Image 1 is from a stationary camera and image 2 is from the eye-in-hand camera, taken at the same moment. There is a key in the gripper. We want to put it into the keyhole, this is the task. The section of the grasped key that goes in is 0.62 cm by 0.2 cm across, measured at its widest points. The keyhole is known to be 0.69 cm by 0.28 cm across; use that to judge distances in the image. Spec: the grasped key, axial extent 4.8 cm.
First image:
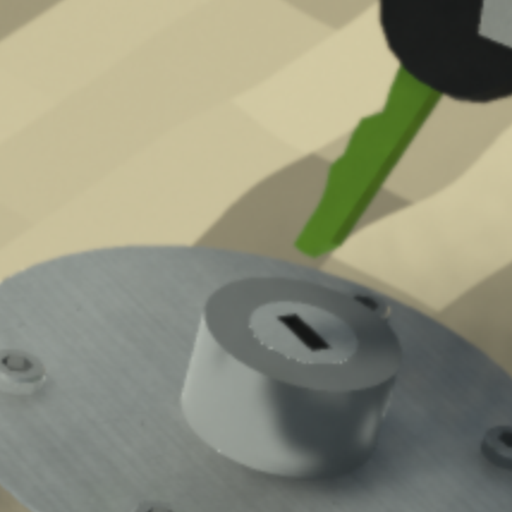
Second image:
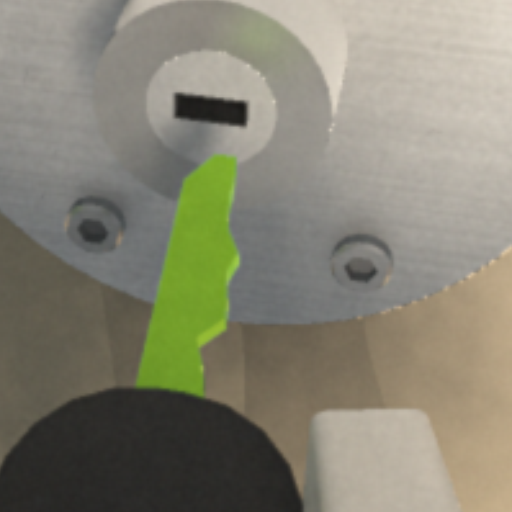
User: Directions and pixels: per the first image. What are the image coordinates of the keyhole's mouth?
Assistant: (303, 332)

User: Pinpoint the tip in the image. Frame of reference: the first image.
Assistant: (303, 251)

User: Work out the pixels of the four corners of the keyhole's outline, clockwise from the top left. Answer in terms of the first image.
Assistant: (275, 317), (296, 313), (332, 348), (312, 351)

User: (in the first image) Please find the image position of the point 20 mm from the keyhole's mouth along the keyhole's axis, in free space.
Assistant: (348, 176)

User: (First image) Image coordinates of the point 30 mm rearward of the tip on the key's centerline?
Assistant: (458, 22)

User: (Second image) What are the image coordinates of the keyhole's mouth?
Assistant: (210, 109)

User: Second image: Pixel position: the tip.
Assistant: (226, 161)

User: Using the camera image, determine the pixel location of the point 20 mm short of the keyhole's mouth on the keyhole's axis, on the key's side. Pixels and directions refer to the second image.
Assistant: (166, 235)

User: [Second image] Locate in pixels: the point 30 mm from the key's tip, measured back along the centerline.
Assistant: (154, 481)

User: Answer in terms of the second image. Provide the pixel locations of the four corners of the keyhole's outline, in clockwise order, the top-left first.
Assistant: (174, 91), (249, 101), (247, 127), (173, 117)

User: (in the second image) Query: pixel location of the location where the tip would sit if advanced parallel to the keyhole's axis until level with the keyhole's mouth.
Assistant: (243, 109)

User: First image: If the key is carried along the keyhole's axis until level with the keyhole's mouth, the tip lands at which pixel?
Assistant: (285, 318)

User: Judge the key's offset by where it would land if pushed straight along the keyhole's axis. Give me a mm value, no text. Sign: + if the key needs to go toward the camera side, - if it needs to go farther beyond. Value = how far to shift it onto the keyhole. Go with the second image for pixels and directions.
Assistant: -1.1

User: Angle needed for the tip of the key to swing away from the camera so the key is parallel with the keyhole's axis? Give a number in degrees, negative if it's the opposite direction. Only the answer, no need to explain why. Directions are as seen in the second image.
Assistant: +24.1

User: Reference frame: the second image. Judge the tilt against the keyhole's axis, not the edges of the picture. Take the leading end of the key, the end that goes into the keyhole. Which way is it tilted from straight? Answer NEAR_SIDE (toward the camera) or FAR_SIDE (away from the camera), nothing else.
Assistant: NEAR_SIDE

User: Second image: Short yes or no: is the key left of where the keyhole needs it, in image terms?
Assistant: No

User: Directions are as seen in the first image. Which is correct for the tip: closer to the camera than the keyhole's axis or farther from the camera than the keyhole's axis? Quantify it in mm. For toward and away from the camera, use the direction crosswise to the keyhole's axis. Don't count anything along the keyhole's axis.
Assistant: Farther, 1.8 mm

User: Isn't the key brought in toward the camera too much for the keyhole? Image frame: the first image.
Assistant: No

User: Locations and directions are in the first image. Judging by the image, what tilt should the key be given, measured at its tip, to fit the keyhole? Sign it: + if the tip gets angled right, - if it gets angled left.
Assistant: 17.8°

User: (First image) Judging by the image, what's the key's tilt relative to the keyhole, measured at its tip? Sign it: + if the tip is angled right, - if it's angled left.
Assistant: -17.8°

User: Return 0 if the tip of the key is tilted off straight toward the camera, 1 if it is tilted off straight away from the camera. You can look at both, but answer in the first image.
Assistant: 0
